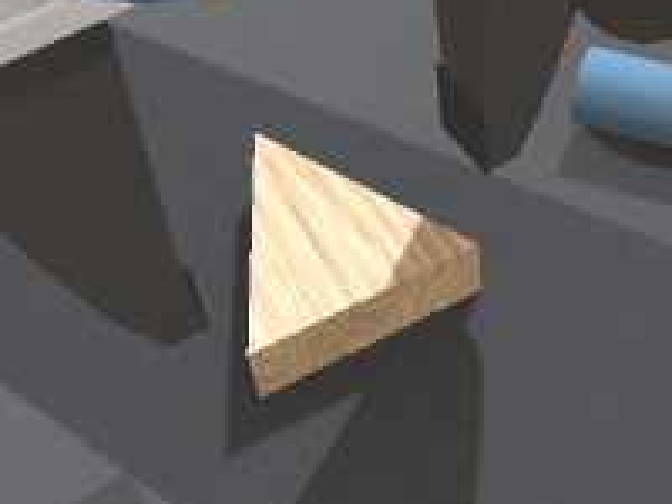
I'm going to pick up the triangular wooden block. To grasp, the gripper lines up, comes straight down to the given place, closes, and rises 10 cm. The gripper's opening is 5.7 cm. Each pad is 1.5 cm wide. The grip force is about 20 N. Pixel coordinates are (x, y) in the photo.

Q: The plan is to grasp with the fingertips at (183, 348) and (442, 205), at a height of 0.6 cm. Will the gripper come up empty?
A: No
